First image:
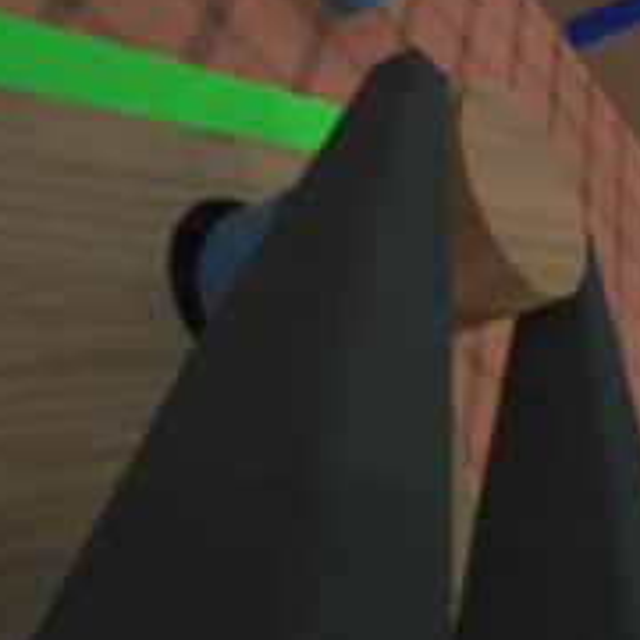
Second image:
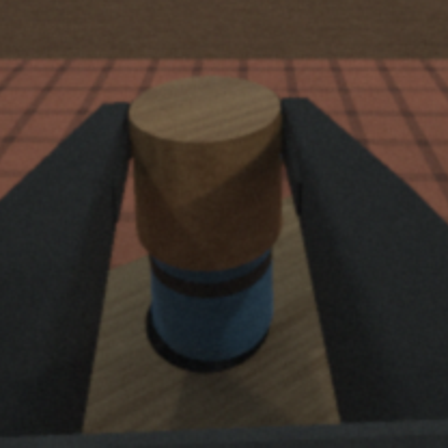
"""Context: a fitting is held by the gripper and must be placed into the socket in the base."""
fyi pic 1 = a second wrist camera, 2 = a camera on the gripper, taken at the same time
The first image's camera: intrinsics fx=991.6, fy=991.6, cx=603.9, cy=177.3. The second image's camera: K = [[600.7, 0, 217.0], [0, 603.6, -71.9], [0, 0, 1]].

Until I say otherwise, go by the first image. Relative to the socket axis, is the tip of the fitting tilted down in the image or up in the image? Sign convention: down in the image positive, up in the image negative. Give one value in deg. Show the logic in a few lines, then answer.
Tip at [263, 296]
30 mm back along its center line: [453, 217]
If it were straight, that would be at [454, 225]
The difference has a component of 8.0 px up in the image
At about 8.4 px/mm, that's 8.0 / 8.4 = 1.0 mm
Its rear end leans asin(1.0 / 30) = 2° that way, so its tip points down in the image
Final answer: 2
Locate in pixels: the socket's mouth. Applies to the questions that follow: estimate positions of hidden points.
[242, 283]
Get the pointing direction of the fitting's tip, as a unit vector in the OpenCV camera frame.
[-0.87, 0.35, 0.34]
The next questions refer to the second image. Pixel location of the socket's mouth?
[207, 317]
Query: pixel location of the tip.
[213, 311]
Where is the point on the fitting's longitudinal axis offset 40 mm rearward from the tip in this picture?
[205, 108]
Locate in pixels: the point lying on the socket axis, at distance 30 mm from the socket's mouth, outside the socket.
[203, 173]
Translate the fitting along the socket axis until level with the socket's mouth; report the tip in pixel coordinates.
[213, 327]
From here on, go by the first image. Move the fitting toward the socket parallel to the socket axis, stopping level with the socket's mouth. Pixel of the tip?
[244, 303]
